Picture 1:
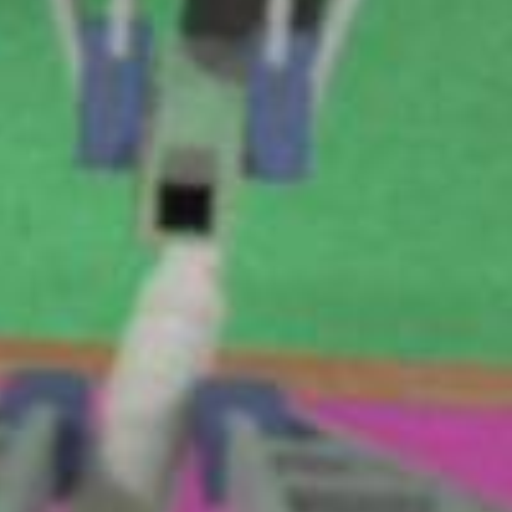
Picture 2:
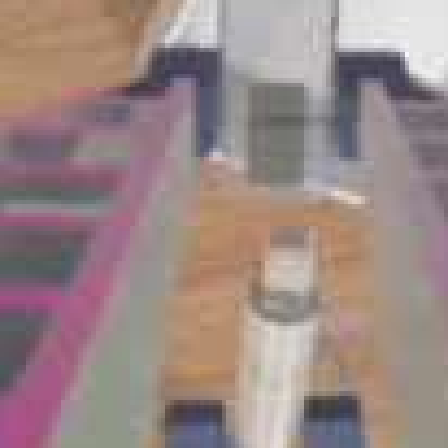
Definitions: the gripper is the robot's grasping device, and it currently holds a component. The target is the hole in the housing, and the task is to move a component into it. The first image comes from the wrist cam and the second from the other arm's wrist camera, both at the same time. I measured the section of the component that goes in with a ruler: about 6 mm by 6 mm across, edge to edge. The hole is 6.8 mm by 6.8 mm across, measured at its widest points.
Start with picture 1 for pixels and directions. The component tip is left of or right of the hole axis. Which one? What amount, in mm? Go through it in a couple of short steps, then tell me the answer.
Tip at [194, 263], hole at [184, 208]
Gap along the axis ≈ 11.3 mm
Pushed straight in, it lands at [201, 214]
Its miss has a component of 18.2 px right
Scale that way ≈ 8.39 px/mm
Offset = 18.2 / 8.39 = 2.2 mm
Answer: right, 2.2 mm
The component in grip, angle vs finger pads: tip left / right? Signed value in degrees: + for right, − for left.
9
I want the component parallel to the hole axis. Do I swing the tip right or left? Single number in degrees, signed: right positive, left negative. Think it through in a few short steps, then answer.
Tip at [194, 263]
30 mm back along its center line: [149, 410]
If it were straight, that would be at [172, 423]
The difference has a component of 24.7 px left
At about 10.32 px/mm, that's 24.7 / 10.32 = 2.4 mm
Its rear end leans asin(2.4 / 30) = 5° that way, so its tip points right
Answer: -5
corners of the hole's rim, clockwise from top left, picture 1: [156, 181], [214, 185], [210, 235], [154, 230]
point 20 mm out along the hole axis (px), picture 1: [169, 298]
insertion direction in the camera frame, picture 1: [0.09, -0.54, 0.84]
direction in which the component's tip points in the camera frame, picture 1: [0.17, -0.50, 0.85]
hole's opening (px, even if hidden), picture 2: [275, 166]
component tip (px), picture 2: [290, 236]
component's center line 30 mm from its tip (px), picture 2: [268, 414]
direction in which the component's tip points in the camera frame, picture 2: [0.09, -0.88, -0.47]
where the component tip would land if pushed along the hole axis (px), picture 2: [293, 163]
